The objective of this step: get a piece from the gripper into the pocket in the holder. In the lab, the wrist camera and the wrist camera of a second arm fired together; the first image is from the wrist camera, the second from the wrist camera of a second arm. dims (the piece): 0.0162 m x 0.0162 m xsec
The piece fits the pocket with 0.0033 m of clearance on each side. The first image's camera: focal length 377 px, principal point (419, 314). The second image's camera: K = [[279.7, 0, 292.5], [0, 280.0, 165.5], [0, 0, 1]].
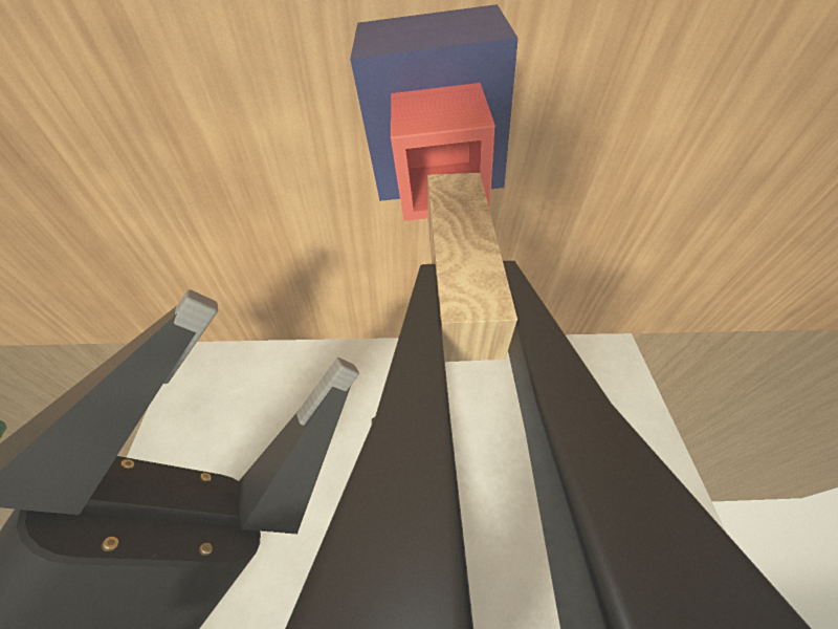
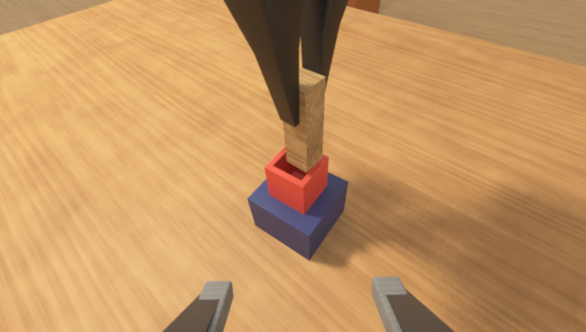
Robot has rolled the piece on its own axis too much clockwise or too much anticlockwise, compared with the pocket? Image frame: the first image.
clockwise
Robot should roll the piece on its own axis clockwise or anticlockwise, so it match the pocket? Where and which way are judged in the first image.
anticlockwise
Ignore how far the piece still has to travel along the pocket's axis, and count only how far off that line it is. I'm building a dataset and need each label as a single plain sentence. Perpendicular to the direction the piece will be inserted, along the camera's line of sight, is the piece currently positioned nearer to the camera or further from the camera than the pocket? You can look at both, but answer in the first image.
It is positioned further from the camera.
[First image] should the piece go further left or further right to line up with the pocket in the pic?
further left
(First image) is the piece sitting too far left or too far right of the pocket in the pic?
too far right
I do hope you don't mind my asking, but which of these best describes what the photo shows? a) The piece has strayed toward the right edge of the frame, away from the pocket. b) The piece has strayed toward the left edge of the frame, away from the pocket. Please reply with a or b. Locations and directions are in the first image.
a
